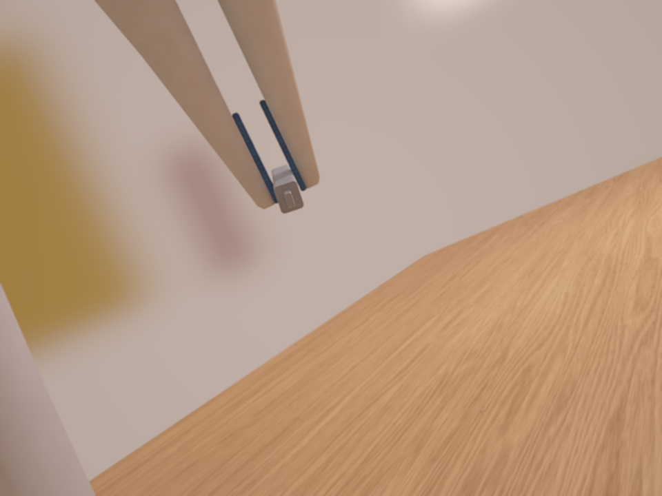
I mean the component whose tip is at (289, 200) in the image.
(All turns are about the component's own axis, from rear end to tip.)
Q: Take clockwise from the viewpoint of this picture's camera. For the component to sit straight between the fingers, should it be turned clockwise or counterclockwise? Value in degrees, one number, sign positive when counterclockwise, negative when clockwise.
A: 7
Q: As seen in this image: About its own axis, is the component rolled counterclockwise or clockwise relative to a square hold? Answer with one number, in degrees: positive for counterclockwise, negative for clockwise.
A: -7
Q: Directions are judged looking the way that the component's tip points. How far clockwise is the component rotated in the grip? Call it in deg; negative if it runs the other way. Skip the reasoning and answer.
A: -7
